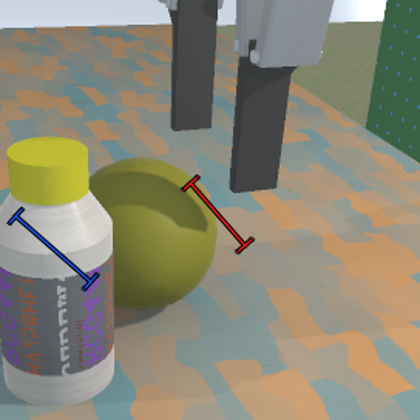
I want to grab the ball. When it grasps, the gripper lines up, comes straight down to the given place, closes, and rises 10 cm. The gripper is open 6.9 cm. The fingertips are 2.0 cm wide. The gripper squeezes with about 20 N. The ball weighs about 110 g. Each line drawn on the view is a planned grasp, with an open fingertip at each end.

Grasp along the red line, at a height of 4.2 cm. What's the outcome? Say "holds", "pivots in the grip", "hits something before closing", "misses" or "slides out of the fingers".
slides out of the fingers
